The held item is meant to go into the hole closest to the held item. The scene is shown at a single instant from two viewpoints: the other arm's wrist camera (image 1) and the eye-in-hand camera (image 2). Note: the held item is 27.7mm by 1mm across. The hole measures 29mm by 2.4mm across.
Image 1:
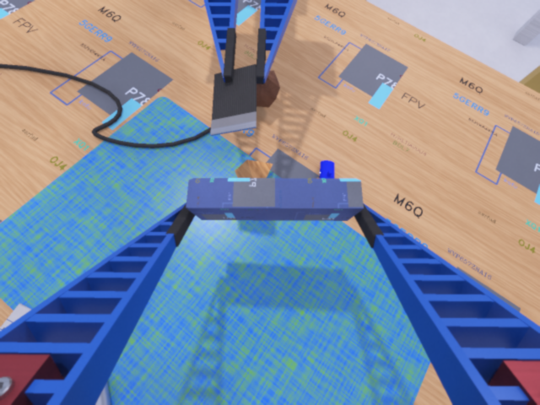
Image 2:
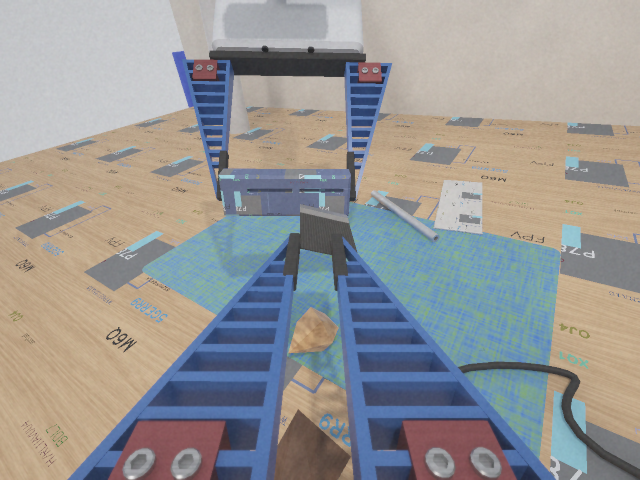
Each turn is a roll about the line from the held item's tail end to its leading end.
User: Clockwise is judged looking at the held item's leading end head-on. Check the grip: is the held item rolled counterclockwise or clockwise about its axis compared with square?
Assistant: counterclockwise
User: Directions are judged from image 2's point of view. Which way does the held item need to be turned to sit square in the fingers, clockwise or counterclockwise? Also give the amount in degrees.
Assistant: 15 degrees counterclockwise
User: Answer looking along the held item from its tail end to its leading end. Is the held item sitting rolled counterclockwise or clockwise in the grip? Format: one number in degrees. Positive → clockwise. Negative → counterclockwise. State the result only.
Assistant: 15
